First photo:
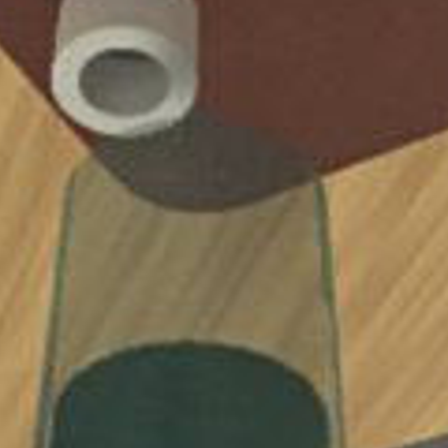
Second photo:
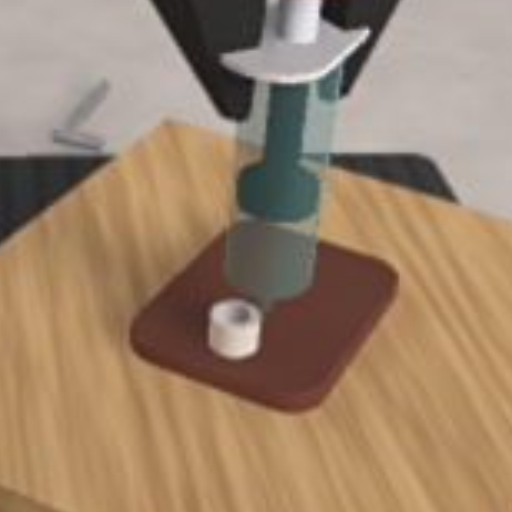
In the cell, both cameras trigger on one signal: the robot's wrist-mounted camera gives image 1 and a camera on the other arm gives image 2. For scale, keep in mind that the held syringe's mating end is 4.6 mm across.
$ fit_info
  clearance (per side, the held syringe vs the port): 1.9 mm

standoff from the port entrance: 1.6 mm
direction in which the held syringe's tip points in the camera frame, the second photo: [-0.08, 0.75, 0.66]
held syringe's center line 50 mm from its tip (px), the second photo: [284, 135]
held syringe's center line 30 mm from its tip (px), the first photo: [191, 400]
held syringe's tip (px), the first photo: [197, 123]
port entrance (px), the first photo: [124, 83]
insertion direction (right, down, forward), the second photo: [-0.08, 0.75, 0.66]
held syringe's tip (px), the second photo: [263, 309]
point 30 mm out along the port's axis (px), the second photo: [245, 215]
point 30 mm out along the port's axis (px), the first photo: [102, 354]
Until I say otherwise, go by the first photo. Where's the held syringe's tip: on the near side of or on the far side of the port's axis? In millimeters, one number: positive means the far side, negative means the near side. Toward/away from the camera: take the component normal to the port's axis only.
2.9
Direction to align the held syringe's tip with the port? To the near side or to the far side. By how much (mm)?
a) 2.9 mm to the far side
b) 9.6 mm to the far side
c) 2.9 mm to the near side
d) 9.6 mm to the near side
c
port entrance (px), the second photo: [235, 314]
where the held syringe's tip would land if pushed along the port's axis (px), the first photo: [197, 110]
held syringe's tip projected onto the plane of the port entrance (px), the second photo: [263, 314]
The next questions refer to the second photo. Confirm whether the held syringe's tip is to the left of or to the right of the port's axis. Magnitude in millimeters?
right, 7.2 mm
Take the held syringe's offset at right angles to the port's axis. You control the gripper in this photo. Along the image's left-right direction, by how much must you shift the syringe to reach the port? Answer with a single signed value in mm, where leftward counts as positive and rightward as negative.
+7.2 mm
